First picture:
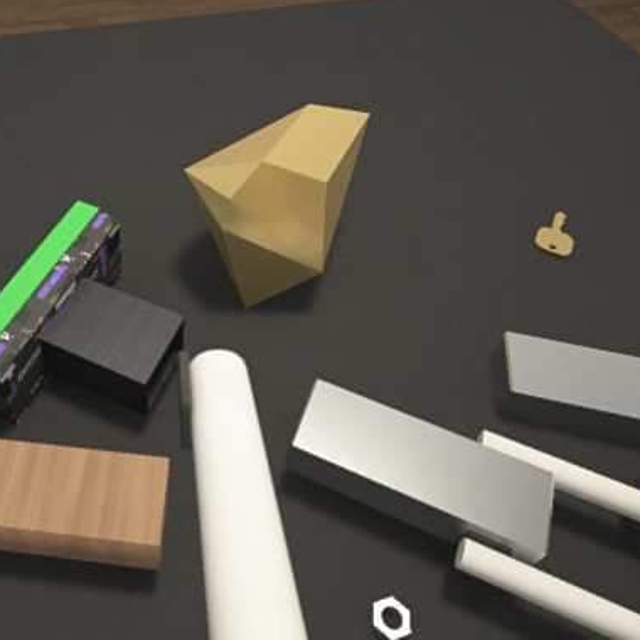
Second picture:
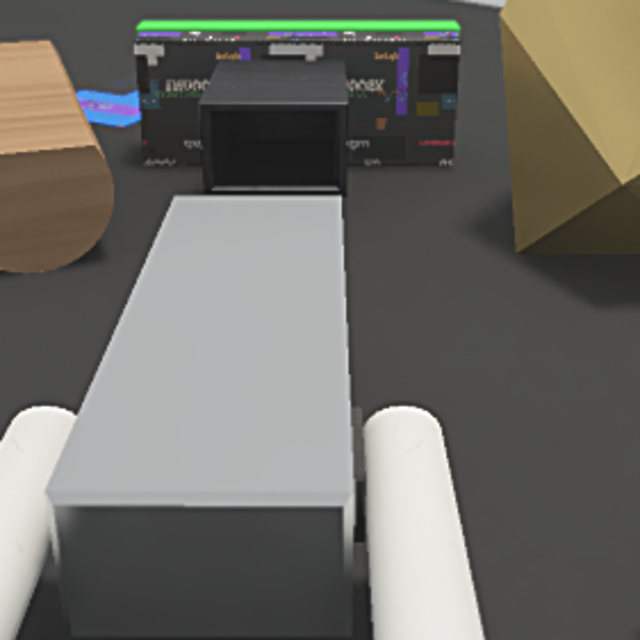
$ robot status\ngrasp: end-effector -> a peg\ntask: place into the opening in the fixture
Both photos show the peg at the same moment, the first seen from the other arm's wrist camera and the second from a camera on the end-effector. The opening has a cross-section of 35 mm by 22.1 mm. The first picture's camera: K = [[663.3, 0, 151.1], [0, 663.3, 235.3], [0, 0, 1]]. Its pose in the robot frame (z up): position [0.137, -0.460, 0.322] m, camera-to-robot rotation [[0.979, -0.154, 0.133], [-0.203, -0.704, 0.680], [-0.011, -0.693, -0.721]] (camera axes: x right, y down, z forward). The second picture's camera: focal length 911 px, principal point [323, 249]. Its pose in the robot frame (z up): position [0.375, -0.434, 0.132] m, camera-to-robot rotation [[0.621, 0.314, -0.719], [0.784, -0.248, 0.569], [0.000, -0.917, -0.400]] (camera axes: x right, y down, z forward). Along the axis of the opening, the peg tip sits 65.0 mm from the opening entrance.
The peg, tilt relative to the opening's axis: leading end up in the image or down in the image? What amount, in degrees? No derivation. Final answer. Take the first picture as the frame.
0°
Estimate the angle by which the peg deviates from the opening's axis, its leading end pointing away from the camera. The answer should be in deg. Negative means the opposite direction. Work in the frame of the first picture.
0
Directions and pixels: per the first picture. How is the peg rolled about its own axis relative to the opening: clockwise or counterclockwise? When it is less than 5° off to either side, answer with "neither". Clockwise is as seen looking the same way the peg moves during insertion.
neither
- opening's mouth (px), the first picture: [166, 366]
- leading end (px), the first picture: [299, 422]
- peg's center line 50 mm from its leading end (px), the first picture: [416, 471]
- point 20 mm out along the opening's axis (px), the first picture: [205, 382]
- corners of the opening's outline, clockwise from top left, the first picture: [182, 324], [181, 351], [149, 408], [148, 382]
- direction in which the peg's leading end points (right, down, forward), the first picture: [-0.89, -0.32, 0.32]
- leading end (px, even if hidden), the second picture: [259, 241]
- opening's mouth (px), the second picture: [274, 151]
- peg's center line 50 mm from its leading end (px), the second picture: [239, 361]
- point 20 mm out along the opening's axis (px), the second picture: [270, 174]
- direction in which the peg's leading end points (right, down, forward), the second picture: [0.00, -0.40, 0.92]
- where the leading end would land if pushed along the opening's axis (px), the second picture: [274, 150]
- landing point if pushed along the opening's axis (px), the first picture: [166, 366]
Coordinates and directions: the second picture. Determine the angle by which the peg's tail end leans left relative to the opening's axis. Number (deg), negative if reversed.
0
